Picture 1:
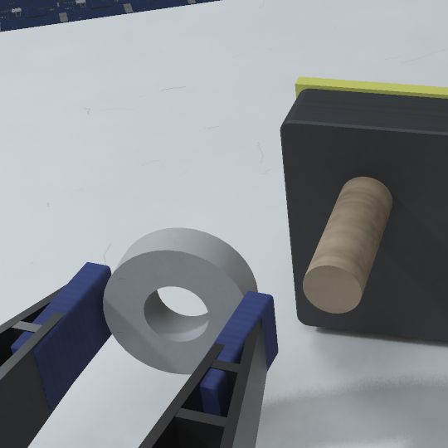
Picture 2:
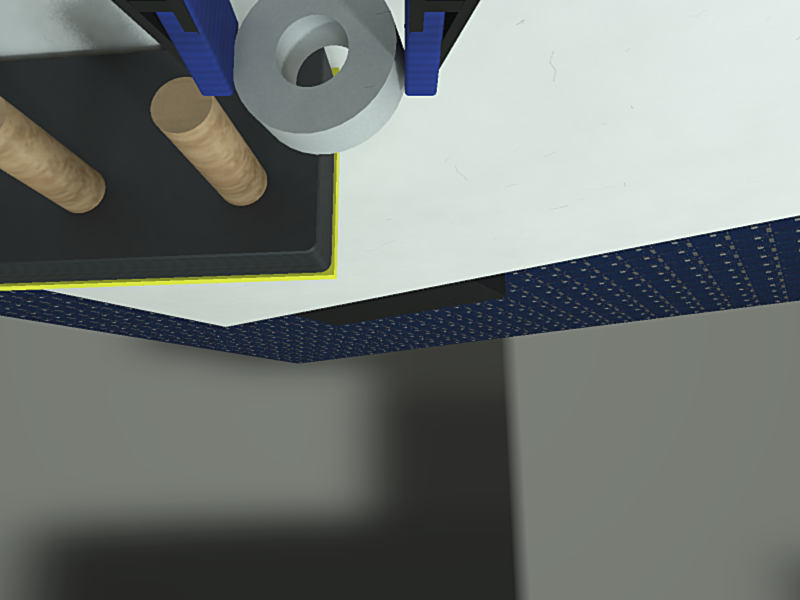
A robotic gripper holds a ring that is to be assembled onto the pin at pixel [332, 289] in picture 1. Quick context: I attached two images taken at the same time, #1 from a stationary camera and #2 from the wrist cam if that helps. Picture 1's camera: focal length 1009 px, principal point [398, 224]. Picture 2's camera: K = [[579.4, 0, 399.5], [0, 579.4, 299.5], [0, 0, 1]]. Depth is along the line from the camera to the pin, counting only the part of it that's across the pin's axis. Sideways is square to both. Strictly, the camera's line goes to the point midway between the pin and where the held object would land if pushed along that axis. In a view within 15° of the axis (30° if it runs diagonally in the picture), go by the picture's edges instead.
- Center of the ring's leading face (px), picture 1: [188, 289]
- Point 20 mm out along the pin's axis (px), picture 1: [311, 342]
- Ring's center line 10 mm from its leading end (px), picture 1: [177, 311]
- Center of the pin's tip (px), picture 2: [181, 104]
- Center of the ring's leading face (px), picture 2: [329, 78]
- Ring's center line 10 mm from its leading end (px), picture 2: [313, 54]
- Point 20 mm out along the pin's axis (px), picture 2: [136, 48]
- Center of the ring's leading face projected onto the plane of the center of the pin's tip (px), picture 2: [333, 89]
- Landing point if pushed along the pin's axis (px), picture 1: [193, 280]

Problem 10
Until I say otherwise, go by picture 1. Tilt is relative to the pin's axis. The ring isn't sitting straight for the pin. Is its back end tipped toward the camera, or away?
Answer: Toward

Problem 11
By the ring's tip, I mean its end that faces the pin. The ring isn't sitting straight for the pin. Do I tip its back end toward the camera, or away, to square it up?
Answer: Away

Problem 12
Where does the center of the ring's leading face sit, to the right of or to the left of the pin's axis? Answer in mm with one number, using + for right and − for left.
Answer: -32.4

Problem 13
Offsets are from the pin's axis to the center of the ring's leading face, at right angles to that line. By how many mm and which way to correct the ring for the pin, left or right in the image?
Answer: 32.4 mm right

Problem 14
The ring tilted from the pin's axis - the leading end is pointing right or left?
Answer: Left

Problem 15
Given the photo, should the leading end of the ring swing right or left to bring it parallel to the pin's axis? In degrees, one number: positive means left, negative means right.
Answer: -3

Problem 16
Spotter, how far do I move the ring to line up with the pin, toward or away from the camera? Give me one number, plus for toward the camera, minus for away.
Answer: +16.7 mm

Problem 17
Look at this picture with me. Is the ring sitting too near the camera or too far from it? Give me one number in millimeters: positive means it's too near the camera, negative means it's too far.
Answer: -16.7 mm

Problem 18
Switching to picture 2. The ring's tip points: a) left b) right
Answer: b

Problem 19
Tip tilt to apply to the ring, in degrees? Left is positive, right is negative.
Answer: +9°

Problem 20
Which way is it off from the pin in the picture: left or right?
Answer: Right
